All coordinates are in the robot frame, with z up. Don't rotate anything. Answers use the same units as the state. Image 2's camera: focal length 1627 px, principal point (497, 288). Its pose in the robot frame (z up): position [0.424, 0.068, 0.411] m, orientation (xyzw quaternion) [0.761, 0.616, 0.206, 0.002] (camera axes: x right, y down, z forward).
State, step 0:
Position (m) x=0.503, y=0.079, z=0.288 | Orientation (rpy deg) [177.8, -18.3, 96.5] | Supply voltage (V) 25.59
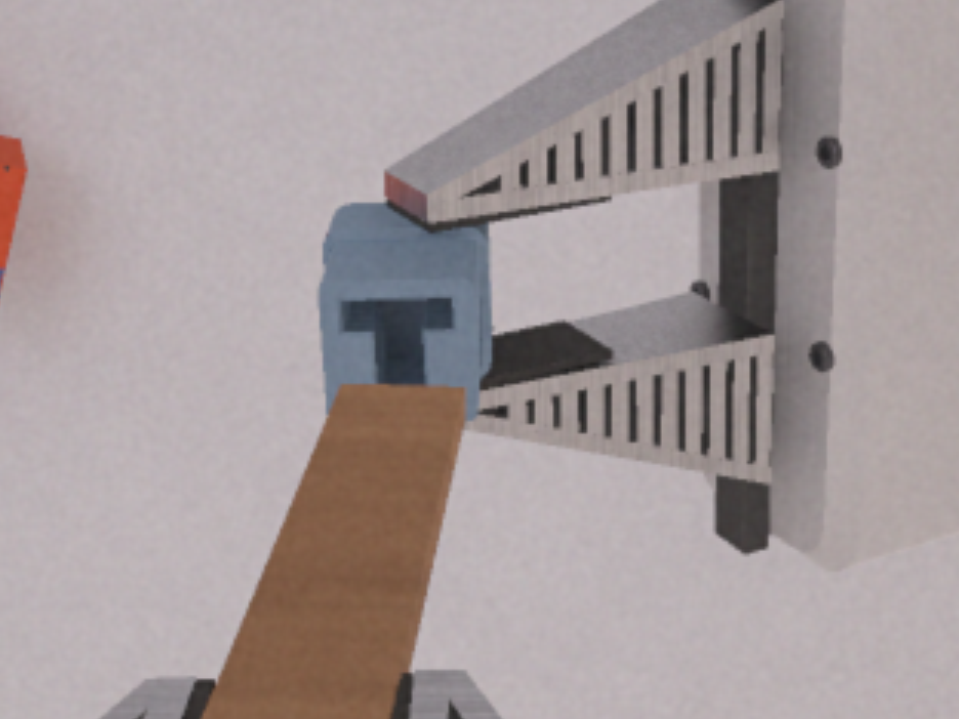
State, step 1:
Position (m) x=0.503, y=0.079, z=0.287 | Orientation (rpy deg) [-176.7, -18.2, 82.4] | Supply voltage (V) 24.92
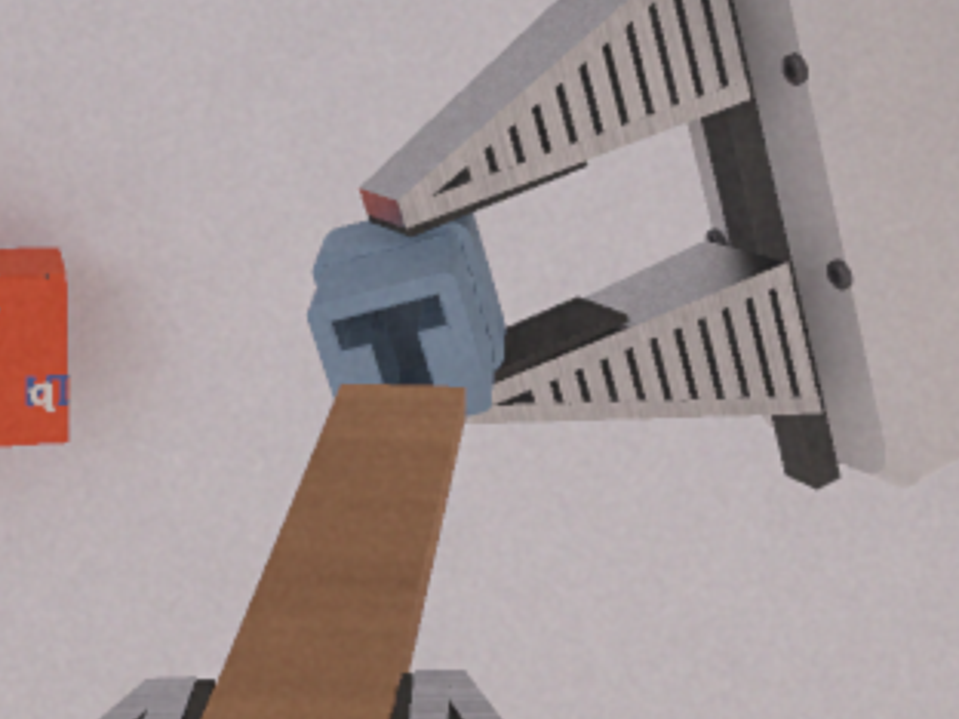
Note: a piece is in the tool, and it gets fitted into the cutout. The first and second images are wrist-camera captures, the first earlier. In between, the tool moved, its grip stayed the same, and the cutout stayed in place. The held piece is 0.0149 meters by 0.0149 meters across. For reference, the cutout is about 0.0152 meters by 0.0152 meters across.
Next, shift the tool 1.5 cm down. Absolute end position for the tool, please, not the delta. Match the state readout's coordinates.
x=0.503, y=0.079, z=0.272
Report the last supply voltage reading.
24.92 V
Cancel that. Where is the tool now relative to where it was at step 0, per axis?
x=0.000, y=0.000, z=-0.001
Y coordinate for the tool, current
0.079
